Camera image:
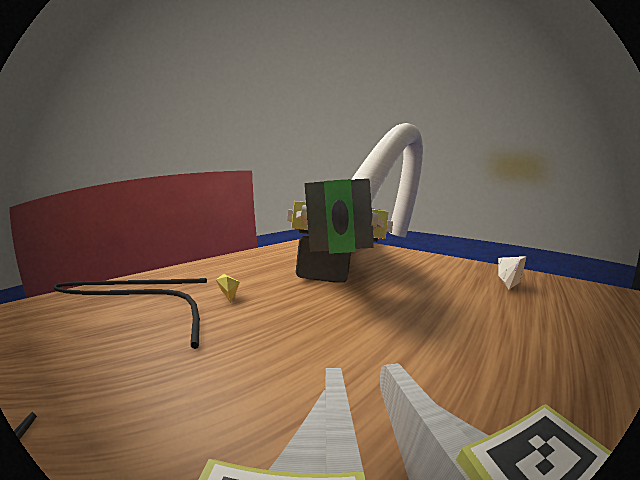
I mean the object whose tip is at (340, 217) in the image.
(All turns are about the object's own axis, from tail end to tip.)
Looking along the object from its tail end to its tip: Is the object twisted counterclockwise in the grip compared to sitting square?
no

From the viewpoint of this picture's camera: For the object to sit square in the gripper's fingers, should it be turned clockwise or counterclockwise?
clockwise

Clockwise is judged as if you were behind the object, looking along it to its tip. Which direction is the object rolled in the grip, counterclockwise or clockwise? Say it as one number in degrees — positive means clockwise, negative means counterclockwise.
10

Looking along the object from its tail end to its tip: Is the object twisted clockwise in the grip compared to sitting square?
yes

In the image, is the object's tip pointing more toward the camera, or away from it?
toward
